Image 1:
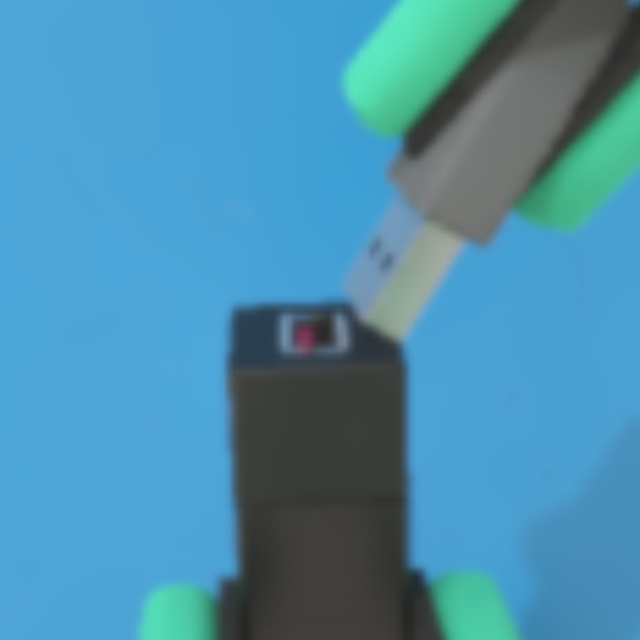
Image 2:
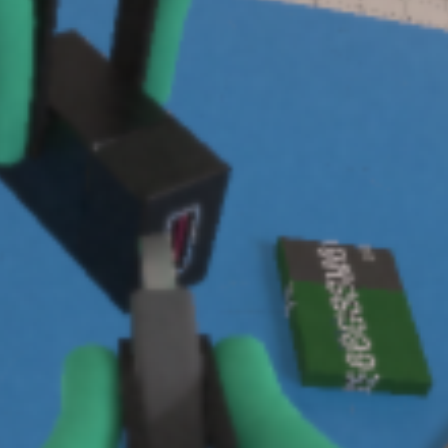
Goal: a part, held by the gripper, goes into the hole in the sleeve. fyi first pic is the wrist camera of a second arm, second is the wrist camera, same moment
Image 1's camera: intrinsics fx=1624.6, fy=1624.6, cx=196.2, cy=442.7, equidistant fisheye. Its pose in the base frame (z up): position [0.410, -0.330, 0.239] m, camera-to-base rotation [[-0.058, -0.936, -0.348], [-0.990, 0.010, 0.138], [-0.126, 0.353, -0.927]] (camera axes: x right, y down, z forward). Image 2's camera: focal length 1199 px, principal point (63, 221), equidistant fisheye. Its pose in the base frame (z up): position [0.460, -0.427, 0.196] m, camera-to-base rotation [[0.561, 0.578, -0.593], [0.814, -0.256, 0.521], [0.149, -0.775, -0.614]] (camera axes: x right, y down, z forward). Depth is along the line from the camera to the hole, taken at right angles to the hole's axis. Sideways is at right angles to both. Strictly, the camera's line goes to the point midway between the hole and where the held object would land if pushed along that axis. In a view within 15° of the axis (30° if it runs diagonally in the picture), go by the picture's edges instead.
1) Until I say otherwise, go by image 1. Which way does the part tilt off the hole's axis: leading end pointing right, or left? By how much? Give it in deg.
Left, 33°
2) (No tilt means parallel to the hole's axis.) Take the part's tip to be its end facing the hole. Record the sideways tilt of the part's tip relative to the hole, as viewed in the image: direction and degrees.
Left, 33°
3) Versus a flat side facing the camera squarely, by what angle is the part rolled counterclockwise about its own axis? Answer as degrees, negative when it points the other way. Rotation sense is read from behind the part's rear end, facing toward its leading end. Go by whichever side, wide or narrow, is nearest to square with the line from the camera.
+20
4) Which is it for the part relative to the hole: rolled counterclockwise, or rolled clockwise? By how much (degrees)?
Counterclockwise, 9°
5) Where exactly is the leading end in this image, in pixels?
(370, 314)
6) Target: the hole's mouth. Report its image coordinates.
(313, 332)
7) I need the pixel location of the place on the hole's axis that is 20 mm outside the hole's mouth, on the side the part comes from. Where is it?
(305, 132)
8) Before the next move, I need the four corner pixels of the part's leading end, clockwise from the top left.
(339, 285), (376, 305), (401, 344), (362, 323)
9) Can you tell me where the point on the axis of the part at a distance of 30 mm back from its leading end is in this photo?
(530, 54)
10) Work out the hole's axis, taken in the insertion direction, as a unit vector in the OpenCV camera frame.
[0.06, 0.94, 0.33]
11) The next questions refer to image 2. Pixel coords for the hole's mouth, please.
(178, 243)
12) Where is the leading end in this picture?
(155, 262)
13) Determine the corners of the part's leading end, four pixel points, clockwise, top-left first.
(139, 234), (170, 232), (170, 289), (141, 291)
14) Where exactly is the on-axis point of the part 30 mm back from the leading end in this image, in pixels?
(171, 423)
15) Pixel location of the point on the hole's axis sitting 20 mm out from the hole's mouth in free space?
(262, 327)
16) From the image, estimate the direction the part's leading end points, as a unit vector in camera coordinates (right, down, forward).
[-0.02, -0.68, 0.73]
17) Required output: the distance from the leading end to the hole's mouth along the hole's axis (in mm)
1.6 mm
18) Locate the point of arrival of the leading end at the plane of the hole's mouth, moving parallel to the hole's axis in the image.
(148, 256)
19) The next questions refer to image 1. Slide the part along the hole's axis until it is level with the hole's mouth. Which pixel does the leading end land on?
(370, 330)
